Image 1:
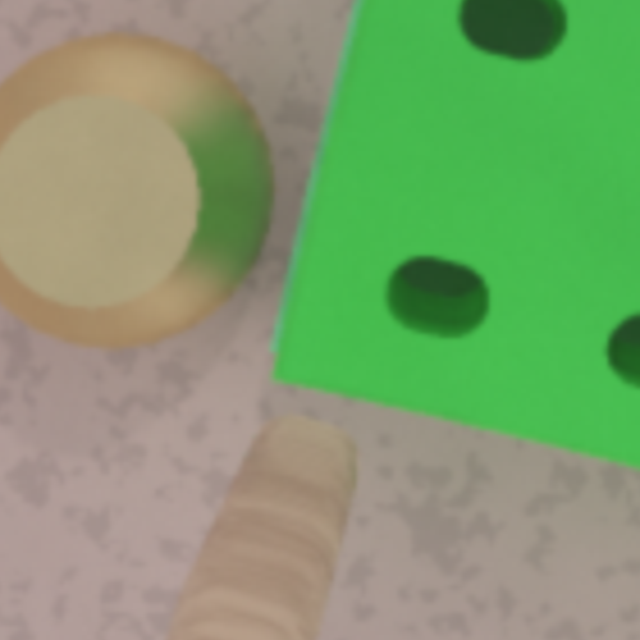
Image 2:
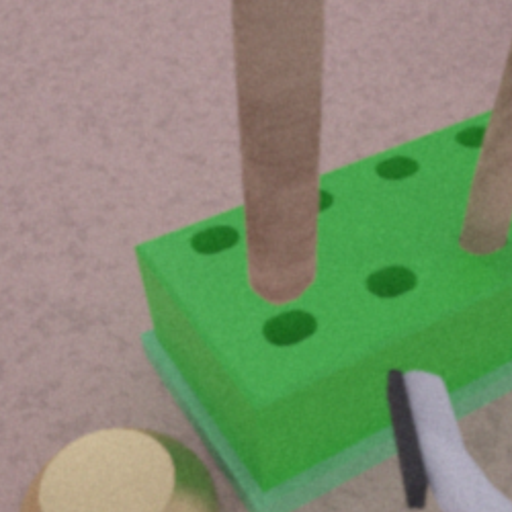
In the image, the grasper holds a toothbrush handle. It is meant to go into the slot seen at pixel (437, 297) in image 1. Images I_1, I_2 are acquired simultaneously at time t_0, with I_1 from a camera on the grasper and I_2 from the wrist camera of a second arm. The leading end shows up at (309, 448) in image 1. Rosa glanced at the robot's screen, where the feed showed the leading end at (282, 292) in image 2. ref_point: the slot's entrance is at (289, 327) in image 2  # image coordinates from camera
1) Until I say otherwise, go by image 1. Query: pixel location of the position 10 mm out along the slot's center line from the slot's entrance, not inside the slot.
(435, 309)

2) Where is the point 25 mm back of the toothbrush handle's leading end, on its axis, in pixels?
(283, 519)

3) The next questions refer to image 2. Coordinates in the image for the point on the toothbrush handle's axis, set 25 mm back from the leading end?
(281, 182)

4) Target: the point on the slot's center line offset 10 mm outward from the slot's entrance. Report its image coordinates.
(288, 296)

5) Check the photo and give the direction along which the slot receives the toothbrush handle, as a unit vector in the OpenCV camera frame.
[0.00, 0.61, 0.79]

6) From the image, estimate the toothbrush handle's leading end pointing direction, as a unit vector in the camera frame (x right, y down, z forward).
[-0.02, 0.58, 0.81]

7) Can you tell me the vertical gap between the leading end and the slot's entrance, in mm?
30 mm

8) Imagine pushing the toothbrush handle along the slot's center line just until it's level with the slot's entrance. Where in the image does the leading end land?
(286, 390)

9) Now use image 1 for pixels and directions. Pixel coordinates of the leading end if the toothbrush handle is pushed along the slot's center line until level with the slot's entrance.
(330, 393)

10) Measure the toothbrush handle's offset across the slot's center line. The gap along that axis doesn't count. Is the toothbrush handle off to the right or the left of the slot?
It's off to the left.

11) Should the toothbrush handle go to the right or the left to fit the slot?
It should go to the right.

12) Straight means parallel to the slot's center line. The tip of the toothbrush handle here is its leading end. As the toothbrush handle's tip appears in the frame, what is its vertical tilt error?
Tip tilted up

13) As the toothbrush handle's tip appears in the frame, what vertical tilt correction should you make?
Tip tilted down

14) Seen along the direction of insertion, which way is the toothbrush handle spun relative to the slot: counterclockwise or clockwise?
It's spun clockwise.

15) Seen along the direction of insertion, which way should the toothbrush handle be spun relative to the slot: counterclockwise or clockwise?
It should be spun counterclockwise.

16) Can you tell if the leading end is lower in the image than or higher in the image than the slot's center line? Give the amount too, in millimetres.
Lower, 13 mm

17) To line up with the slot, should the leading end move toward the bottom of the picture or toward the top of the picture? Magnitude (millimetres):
Up, 13 mm

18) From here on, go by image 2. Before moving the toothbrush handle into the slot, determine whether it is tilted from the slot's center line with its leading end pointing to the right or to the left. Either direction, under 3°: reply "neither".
neither
